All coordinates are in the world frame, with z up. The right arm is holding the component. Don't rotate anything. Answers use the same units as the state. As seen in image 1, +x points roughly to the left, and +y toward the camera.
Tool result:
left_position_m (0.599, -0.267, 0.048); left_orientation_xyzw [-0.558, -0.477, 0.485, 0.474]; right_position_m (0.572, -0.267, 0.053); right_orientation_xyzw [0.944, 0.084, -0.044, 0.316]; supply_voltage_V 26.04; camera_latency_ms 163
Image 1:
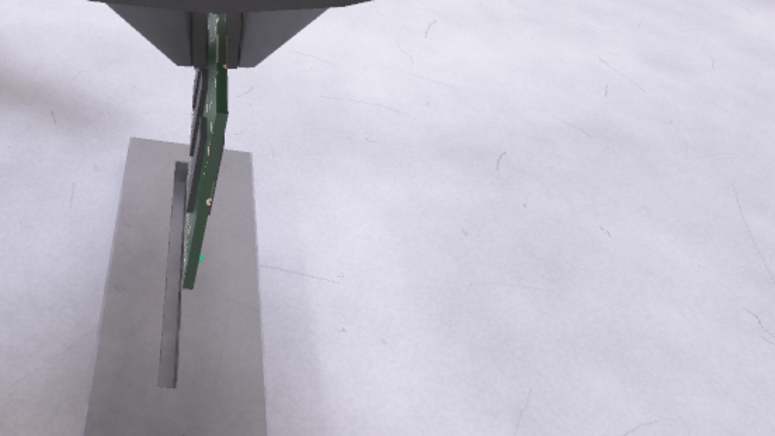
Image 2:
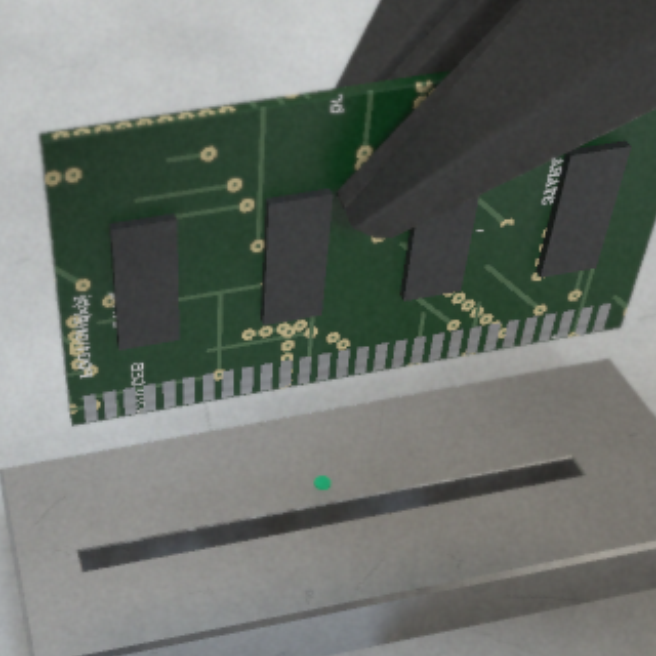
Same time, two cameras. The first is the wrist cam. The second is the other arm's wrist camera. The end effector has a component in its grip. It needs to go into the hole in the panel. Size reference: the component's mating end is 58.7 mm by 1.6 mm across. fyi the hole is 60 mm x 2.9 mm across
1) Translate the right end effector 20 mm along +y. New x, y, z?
(0.572, -0.247, 0.053)
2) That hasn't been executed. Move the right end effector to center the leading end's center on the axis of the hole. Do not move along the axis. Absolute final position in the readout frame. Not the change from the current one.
(0.572, -0.267, 0.053)
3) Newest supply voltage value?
26.04 V
